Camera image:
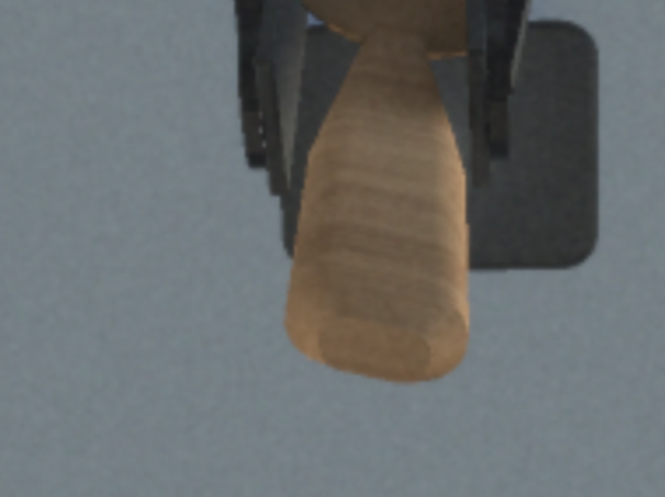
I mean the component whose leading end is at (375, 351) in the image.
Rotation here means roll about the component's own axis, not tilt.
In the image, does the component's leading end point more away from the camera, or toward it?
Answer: Toward

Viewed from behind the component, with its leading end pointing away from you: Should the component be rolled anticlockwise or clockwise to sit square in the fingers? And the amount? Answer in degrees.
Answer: Clockwise, 16°
